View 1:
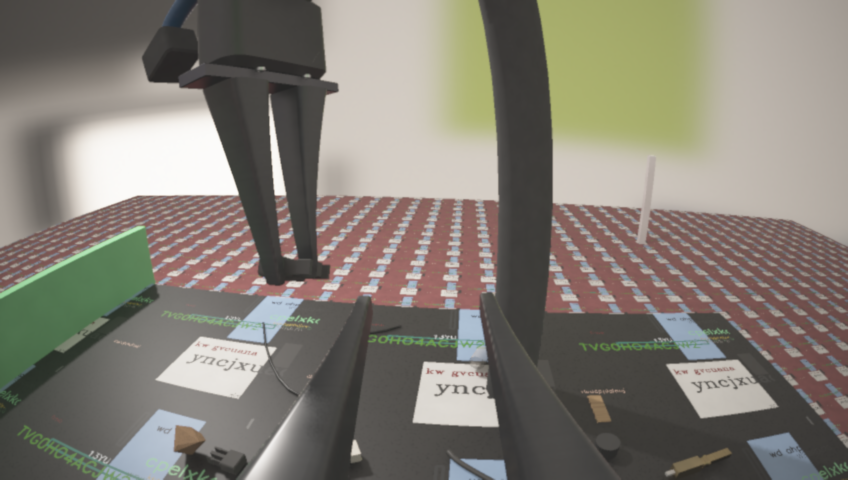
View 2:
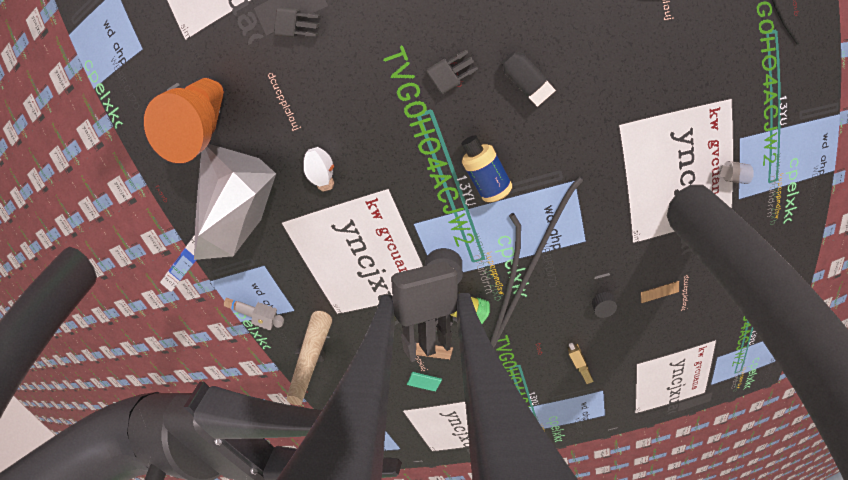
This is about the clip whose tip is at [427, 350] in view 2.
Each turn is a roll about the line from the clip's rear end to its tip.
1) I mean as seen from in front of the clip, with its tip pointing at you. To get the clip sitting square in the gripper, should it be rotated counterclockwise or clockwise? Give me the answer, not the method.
counterclockwise
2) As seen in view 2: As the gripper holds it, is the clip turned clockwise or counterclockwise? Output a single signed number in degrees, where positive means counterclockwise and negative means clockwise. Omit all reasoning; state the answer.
24.3
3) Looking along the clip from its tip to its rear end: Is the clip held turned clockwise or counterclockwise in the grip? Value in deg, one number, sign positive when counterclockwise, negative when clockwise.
-24.3
